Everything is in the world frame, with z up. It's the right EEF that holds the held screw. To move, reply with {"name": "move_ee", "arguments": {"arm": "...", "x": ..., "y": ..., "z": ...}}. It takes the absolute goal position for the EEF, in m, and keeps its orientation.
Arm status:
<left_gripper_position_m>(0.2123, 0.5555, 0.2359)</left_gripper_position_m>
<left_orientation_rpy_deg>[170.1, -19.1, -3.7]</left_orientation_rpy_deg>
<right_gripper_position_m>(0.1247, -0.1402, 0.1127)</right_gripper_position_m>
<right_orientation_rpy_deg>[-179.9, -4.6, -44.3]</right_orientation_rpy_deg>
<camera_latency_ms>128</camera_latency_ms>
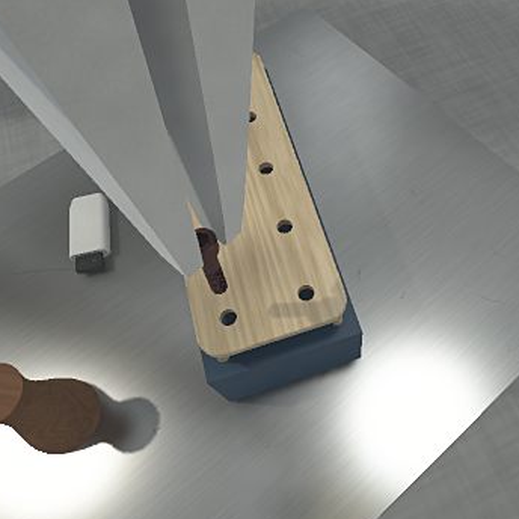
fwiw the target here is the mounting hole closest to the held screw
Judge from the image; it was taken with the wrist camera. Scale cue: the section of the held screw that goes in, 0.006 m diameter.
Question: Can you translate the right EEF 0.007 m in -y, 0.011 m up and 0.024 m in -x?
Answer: {"name": "move_ee", "arguments": {"arm": "right", "x": 0.1007, "y": -0.1472, "z": 0.1237}}
